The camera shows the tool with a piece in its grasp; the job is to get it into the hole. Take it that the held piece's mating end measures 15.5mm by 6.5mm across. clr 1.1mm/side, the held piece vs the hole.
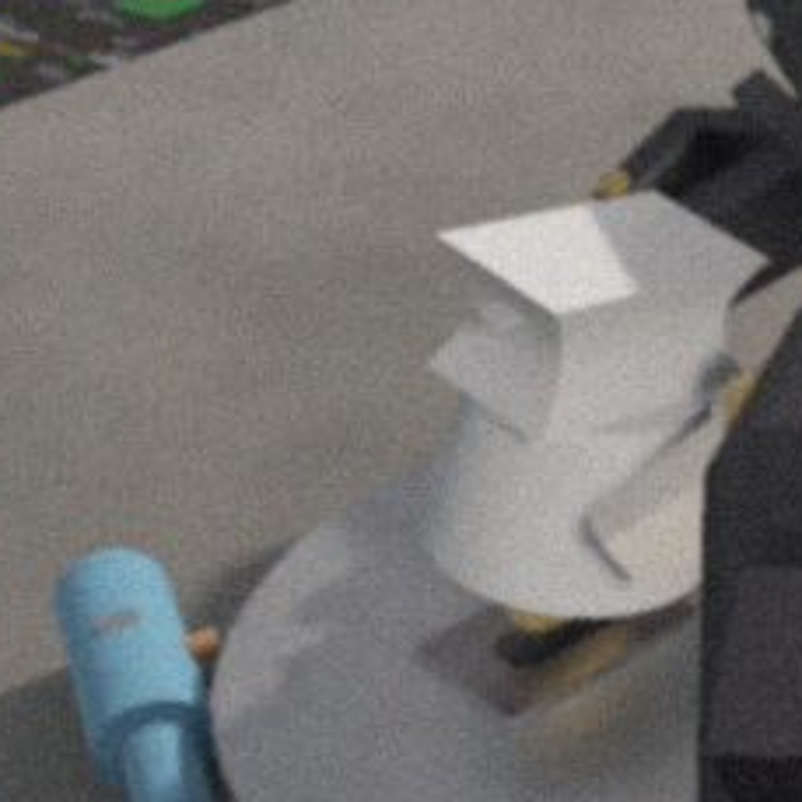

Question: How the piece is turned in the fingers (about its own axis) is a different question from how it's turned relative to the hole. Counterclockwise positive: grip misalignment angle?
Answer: +23°
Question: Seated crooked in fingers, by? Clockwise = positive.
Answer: -23°
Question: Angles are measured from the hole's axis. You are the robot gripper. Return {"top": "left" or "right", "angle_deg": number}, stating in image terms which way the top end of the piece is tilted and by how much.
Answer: {"top": "right", "angle_deg": 13}
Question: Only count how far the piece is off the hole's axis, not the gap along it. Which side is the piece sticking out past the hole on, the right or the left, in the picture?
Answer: right
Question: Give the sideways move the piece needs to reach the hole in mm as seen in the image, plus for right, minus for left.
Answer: -1 mm
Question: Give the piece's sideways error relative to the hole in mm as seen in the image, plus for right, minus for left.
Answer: +1 mm
